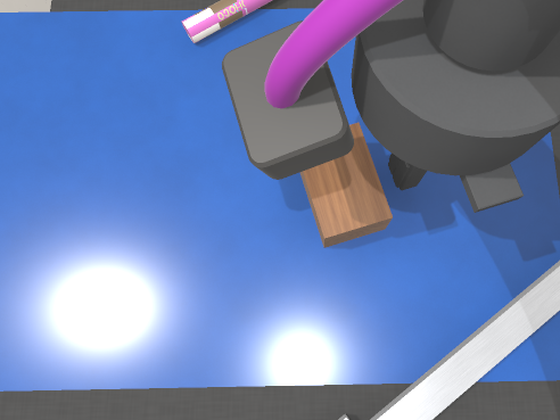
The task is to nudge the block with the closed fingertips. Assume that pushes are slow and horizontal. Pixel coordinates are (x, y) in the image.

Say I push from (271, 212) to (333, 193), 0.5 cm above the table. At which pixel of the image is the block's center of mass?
(340, 186)

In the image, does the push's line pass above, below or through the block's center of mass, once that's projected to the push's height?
Through it

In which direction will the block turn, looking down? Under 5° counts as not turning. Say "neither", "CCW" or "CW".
neither
